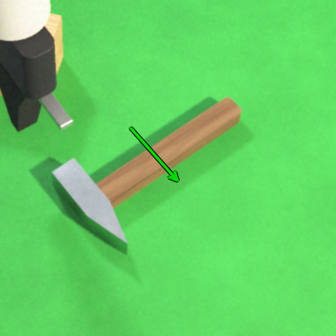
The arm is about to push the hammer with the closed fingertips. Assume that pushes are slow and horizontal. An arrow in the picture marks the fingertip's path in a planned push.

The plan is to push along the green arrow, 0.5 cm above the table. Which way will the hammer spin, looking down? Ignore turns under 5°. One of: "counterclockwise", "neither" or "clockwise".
clockwise
